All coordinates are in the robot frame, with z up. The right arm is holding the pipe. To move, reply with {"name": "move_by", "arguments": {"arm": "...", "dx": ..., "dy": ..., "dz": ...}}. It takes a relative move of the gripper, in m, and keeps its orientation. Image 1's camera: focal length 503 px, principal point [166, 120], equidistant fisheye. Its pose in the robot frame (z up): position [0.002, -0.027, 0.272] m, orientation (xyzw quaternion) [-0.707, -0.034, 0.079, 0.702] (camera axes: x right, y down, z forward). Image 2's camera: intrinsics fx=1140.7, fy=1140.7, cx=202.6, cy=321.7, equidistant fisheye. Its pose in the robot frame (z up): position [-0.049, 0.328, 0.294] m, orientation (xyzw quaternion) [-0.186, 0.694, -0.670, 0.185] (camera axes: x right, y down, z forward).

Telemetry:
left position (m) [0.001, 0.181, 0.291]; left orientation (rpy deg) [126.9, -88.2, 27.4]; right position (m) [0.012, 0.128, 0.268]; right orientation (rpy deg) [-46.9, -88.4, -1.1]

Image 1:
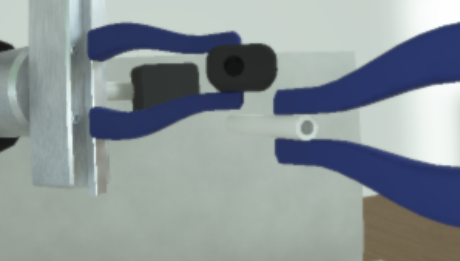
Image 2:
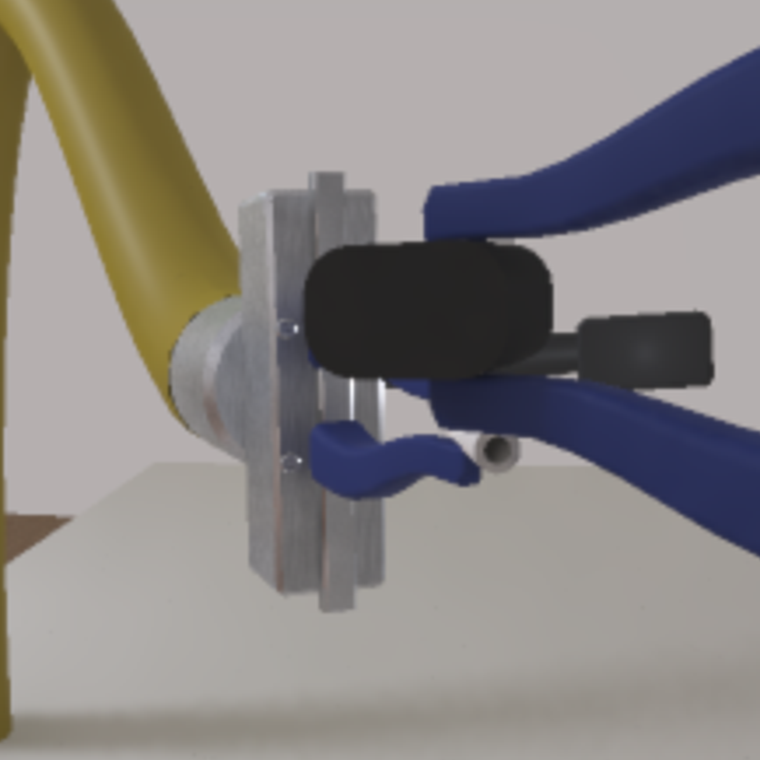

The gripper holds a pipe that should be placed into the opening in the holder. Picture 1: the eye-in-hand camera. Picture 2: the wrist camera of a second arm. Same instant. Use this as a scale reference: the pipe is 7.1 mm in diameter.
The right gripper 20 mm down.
{"name": "move_by", "arguments": {"arm": "right", "dx": 0.000, "dy": 0.000, "dz": -0.020}}
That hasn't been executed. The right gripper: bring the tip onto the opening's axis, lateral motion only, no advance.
{"name": "move_by", "arguments": {"arm": "right", "dx": 0.001, "dy": 0.000, "dz": 0.022}}
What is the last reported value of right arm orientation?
[-46.9, -88.4, -1.1]
